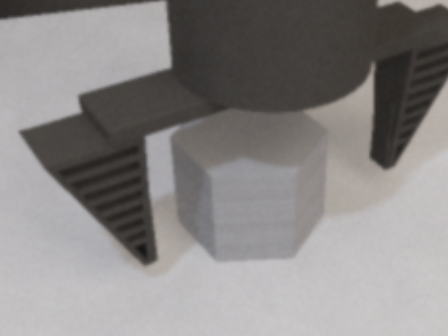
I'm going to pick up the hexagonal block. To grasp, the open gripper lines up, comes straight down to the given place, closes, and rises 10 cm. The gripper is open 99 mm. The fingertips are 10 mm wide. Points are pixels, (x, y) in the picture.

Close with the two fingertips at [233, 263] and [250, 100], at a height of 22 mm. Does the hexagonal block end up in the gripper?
Yes.
